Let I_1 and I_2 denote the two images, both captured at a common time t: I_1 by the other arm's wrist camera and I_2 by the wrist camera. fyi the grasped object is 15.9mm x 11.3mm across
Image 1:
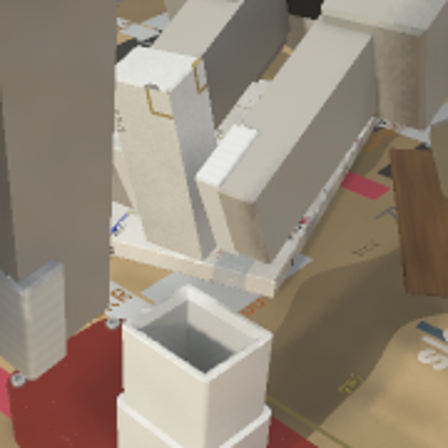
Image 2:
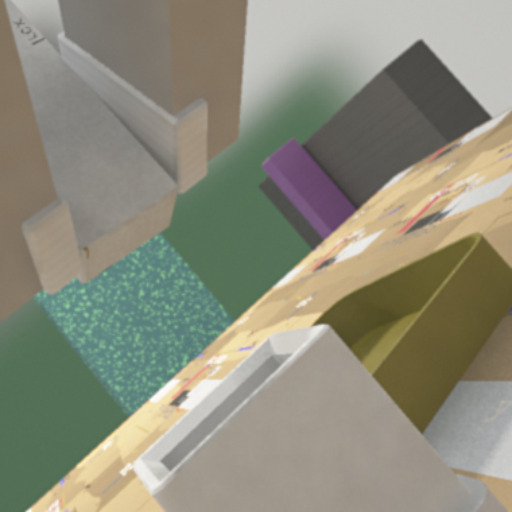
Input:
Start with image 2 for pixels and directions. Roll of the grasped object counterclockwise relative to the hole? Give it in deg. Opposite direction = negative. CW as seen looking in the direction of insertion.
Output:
8

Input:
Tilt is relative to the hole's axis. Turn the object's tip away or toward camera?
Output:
away

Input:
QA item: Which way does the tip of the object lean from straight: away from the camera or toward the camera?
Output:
The tip leans 14° toward the camera.

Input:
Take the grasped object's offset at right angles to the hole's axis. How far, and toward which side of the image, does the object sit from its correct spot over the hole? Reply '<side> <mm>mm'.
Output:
right 4mm

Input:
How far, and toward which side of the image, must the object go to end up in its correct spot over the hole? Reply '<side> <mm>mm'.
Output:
left 4mm
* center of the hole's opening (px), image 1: [196, 329]
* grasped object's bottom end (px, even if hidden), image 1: [188, 237]
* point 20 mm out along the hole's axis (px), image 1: [199, 262]
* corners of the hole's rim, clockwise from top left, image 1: [138, 324], [188, 293], [255, 333], [205, 368]
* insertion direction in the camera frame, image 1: [0.05, 0.75, 0.66]
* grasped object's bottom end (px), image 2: [131, 237]
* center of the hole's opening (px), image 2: [222, 399]
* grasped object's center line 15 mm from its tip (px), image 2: [67, 162]
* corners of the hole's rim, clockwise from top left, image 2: [151, 450], [263, 345], [302, 341], [169, 468]
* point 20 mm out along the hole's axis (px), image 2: [128, 284]
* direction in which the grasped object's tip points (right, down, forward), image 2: [0.64, 0.70, -0.31]
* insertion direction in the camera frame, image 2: [0.64, 0.76, -0.08]
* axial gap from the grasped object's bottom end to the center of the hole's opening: 25 mm
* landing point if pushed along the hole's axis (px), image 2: [246, 377]
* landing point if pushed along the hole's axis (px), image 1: [185, 319]
